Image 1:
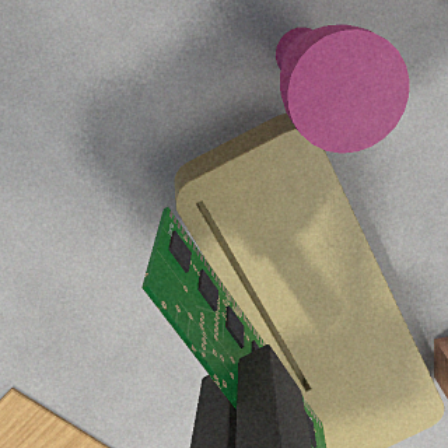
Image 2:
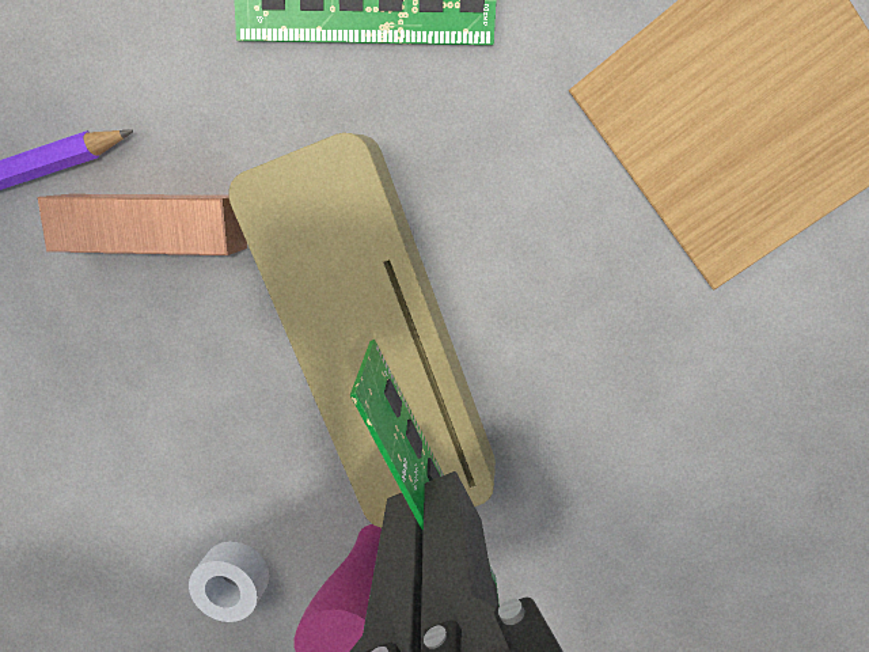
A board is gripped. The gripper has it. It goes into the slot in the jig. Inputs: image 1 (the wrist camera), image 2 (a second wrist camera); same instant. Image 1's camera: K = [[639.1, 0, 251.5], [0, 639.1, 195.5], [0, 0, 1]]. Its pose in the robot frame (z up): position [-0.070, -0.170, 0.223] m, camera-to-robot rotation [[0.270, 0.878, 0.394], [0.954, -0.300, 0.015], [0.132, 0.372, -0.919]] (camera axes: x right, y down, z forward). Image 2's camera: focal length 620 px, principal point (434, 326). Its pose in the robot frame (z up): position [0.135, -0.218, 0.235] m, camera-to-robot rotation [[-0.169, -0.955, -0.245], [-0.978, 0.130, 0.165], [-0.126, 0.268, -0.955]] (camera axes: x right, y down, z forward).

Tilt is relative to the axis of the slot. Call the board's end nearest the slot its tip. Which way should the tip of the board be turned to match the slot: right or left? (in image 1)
Left
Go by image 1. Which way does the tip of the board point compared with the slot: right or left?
Right
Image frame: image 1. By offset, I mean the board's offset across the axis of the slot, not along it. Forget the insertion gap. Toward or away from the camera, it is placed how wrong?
Too much toward the camera
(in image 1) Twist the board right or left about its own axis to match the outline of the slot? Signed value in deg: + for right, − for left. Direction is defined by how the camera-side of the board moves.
5
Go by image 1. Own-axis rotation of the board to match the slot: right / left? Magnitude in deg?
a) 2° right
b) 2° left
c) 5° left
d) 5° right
d
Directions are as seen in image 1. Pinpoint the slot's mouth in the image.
(257, 303)
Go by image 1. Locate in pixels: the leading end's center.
(249, 324)
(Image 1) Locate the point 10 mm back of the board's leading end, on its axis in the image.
(249, 343)
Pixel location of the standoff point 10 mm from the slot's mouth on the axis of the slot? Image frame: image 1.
(261, 318)
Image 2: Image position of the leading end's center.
(436, 464)
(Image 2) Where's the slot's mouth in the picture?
(431, 379)
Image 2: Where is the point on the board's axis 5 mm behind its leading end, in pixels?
(436, 472)
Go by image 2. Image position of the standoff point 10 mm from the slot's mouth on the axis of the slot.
(427, 388)
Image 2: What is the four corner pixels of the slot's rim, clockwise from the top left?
(384, 266), (391, 264), (474, 483), (468, 484)
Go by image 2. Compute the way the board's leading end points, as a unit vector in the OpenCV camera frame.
[0.01, -0.27, 0.96]
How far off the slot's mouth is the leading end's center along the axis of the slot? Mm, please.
35.7 mm
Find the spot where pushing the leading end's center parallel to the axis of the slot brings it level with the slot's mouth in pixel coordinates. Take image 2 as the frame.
(447, 419)
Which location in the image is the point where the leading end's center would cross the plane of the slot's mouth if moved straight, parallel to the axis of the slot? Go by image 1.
(236, 269)
